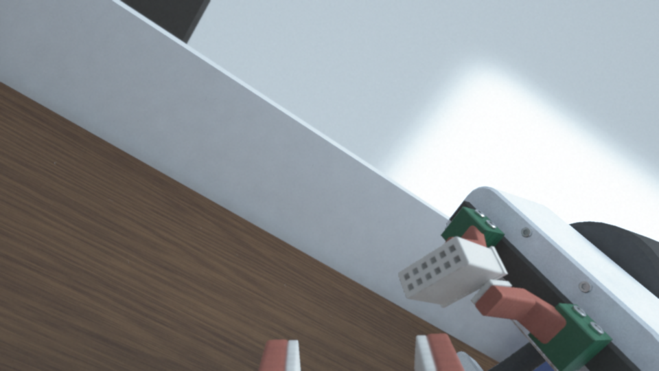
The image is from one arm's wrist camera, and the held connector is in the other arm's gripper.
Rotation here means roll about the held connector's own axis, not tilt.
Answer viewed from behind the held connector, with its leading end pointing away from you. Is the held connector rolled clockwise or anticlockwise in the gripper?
anticlockwise
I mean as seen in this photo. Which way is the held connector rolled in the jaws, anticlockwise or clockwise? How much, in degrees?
clockwise, 17°
